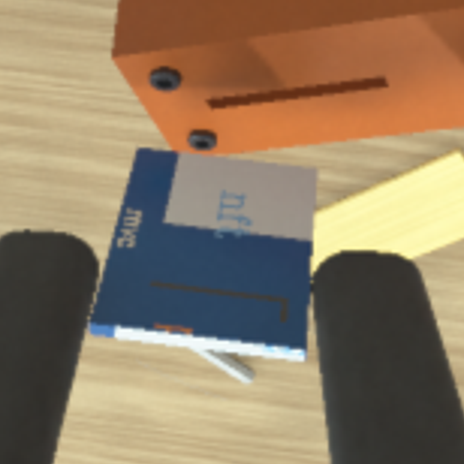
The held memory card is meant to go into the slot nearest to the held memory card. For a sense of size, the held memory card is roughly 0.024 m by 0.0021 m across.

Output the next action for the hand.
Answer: Tilt the held memory card's rear end 3.2° to the right and 21.8° away from the viewer, pivoting on its leading end. Turn it 19.5° anticlockwise, as seen from its rear end. Shift the held memory card 8.8 mm to the right and 4.9 mm toward the viewer. Then guide it straight in.
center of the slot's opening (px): (295, 93)
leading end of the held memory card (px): (226, 162)
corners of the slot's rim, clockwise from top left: (204, 99), (385, 76), (388, 87), (210, 109)
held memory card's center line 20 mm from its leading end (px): (209, 266)
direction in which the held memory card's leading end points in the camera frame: [0.09, -0.56, 0.82]
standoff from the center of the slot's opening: 8.2 mm
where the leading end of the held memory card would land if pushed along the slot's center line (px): (229, 110)
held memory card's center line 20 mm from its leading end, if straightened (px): (219, 303)
